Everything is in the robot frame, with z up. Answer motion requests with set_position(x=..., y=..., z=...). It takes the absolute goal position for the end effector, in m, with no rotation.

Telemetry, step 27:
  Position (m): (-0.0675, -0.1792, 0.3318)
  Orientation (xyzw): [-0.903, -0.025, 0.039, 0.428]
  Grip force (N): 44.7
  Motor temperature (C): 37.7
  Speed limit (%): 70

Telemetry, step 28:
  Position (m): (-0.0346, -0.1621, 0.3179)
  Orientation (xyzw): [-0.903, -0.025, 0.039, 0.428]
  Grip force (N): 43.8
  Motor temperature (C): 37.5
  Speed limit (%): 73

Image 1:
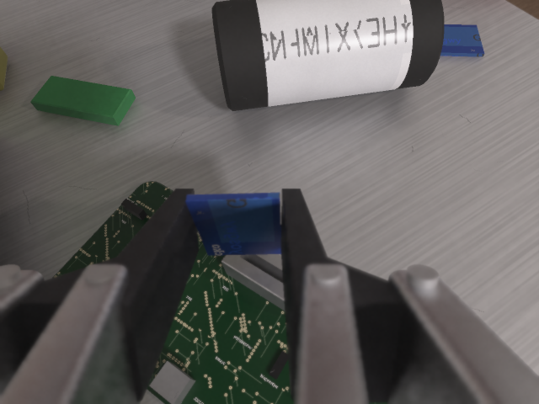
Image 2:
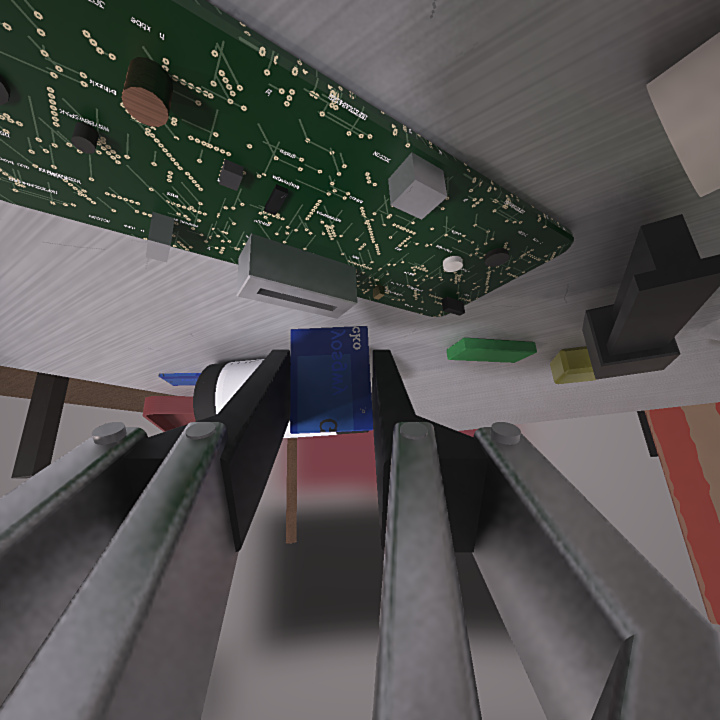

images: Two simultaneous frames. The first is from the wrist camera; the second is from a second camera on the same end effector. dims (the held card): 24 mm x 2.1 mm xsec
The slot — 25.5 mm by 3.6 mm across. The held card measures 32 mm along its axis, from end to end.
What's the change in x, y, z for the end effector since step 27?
(0.0329, 0.0171, -0.0139)
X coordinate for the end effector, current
-0.0346
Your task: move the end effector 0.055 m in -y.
set_position(x=-0.0346, y=-0.2171, z=0.3179)
